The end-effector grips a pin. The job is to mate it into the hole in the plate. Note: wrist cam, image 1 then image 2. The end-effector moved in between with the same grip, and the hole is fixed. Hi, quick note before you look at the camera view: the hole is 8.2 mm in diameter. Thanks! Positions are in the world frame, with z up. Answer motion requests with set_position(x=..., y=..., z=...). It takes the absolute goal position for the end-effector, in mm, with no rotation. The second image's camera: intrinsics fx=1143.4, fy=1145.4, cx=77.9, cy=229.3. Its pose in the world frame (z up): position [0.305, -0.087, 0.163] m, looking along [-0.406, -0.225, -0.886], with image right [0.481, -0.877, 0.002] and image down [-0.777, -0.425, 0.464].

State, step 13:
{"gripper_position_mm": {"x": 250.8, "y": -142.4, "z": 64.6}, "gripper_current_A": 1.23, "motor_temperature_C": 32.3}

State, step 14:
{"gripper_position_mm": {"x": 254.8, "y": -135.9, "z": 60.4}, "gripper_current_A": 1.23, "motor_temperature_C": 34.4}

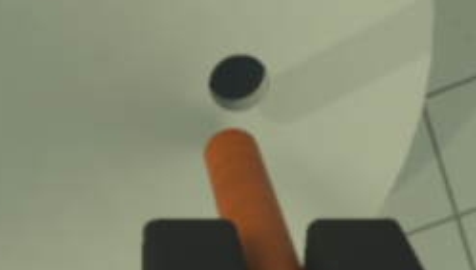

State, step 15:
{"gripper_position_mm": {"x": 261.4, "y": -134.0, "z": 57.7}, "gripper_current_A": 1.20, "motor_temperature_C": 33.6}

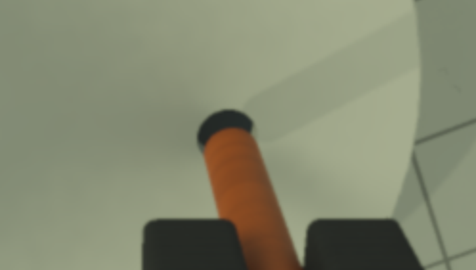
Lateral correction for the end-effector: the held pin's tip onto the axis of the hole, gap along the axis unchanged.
set_position(x=261.5, y=-134.0, z=57.7)
